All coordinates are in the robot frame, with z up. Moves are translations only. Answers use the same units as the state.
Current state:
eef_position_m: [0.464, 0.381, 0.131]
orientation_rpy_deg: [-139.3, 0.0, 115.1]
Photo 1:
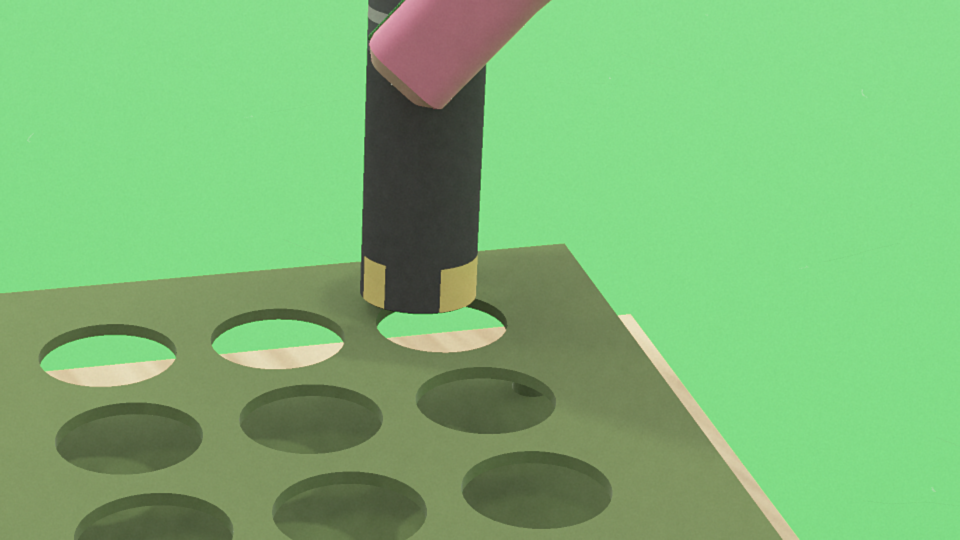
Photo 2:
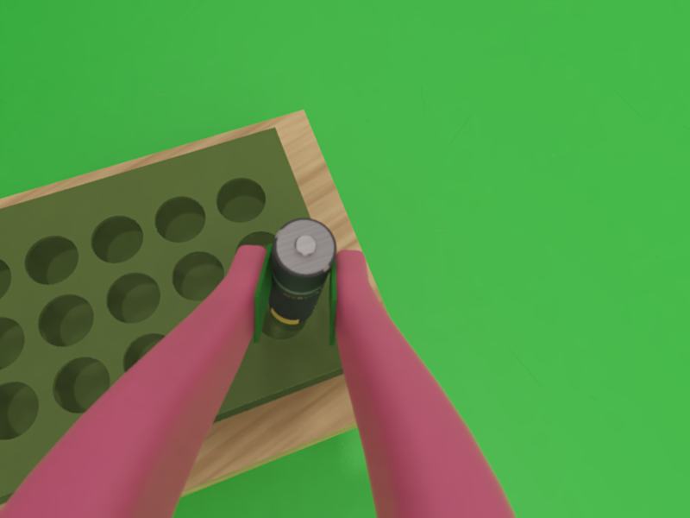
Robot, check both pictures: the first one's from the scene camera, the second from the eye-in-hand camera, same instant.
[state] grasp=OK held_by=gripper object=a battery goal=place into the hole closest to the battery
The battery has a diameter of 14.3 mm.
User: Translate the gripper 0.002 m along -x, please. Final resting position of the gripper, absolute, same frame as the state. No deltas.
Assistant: [0.462, 0.381, 0.131]
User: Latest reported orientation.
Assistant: [-139.3, 0.0, 115.1]
